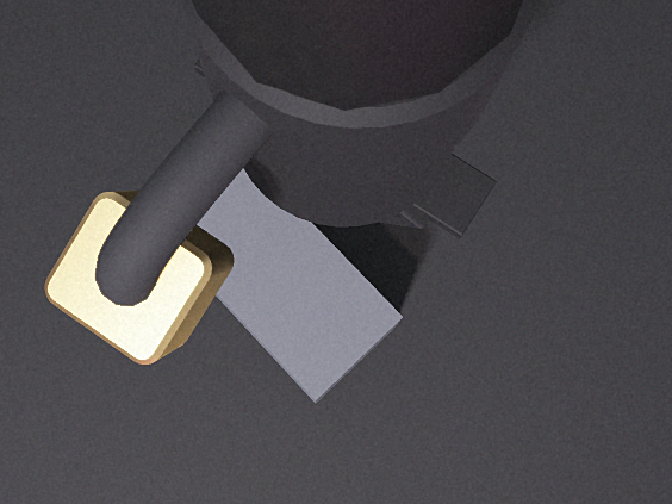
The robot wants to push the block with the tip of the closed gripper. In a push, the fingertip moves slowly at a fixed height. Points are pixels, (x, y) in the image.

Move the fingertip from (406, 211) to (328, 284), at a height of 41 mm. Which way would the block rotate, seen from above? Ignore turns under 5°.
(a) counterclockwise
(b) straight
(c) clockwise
c
